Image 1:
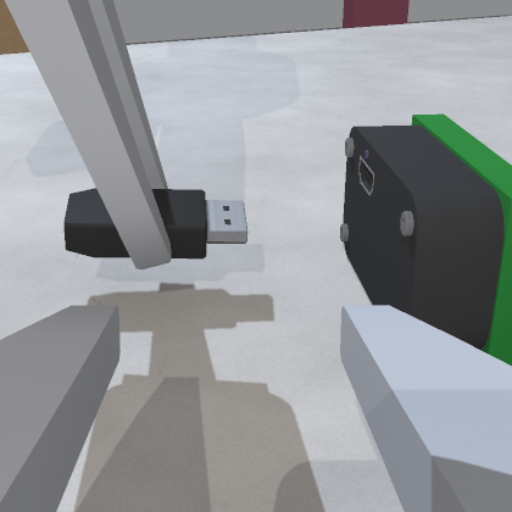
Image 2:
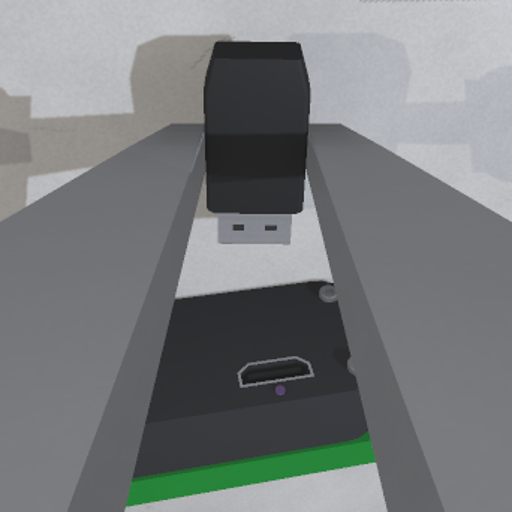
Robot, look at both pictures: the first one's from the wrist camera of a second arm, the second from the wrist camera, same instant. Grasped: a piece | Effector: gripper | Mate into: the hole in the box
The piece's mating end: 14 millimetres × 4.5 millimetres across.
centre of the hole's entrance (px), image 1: [366, 176]
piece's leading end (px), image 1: [245, 224]
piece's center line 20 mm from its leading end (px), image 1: [156, 222]
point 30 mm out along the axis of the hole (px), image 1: [233, 179]
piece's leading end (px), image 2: [254, 237]
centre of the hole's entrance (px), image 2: [274, 370]
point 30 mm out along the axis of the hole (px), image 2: [277, 257]
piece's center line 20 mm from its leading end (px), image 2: [255, 151]
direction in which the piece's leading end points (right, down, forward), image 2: [-0.02, 0.84, 0.54]
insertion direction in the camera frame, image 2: [0.00, 0.86, 0.51]
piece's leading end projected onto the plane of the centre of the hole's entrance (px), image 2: [254, 337]
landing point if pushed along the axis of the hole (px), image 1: [365, 221]
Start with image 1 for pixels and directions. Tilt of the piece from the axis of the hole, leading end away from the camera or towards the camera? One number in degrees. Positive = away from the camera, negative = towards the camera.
0
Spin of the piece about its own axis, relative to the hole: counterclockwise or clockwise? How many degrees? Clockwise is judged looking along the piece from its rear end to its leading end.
clockwise, 11°
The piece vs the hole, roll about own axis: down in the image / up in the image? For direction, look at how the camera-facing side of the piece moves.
down
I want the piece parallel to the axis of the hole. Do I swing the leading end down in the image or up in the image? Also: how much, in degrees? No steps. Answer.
up, 2°
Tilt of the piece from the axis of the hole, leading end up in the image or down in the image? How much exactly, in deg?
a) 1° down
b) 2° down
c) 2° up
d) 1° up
b
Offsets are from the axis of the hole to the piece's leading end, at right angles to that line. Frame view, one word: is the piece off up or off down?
down
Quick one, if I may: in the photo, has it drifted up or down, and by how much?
Down, 10 mm
